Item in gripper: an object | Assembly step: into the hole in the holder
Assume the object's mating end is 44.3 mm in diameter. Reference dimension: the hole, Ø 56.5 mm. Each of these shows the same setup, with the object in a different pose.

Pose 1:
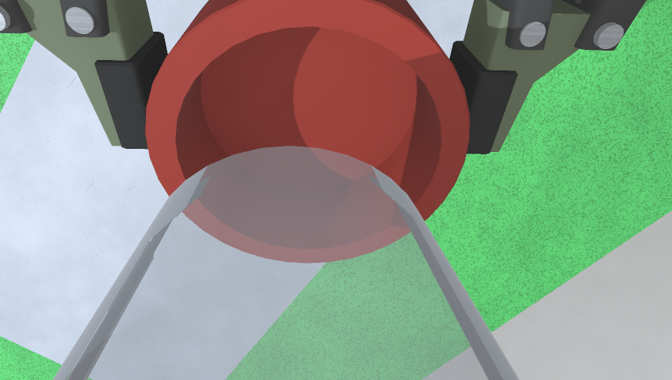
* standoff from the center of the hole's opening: 29 mm

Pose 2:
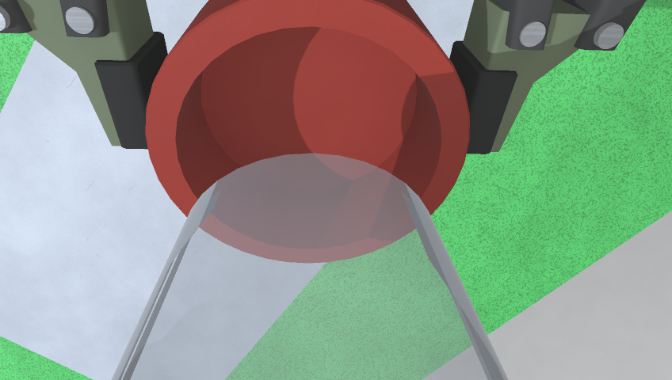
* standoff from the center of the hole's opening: 23 mm

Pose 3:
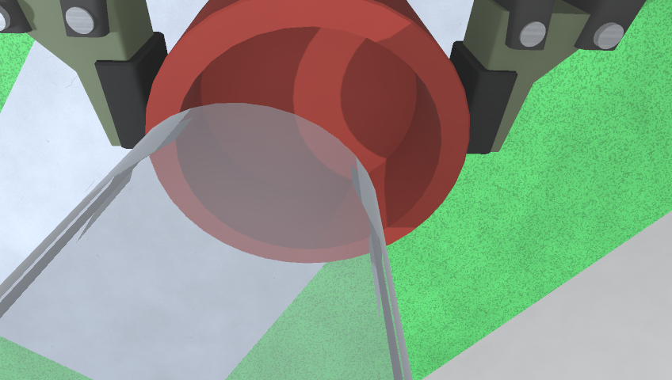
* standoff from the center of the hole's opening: 18 mm

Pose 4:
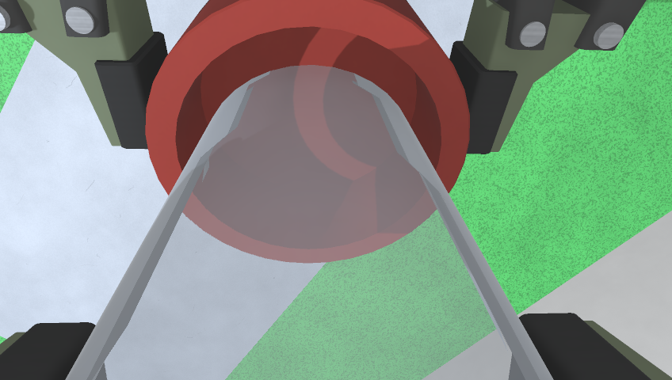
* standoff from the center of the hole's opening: 2 mm

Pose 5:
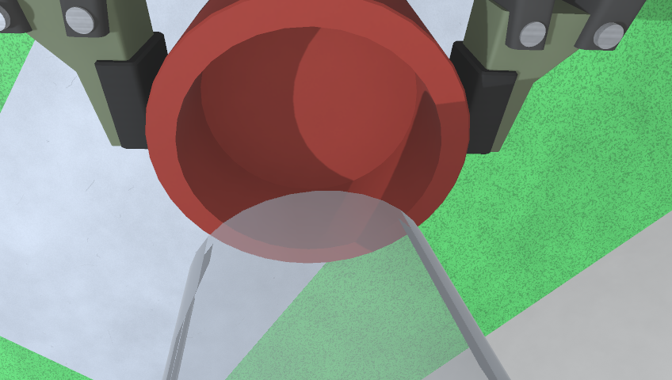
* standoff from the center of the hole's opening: 25 mm

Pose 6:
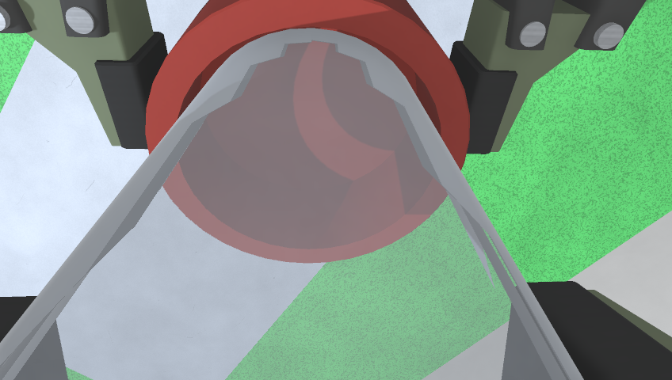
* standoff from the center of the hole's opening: 2 mm

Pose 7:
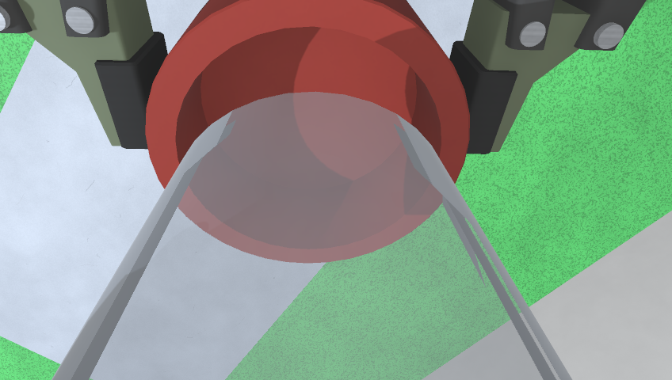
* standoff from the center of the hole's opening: 23 mm

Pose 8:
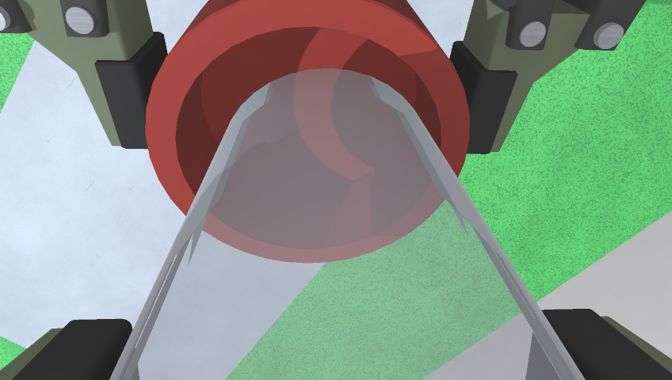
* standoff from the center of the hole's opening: 0 mm
